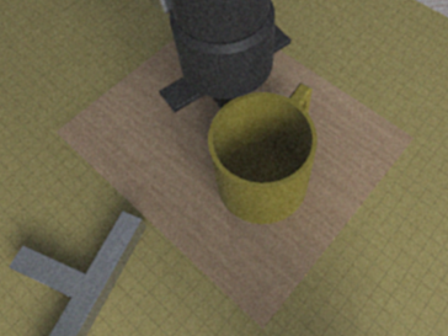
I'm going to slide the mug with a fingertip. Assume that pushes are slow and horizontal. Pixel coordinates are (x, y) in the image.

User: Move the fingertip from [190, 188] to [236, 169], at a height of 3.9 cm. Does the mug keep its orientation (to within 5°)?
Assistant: Yes.

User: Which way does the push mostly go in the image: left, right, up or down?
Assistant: right
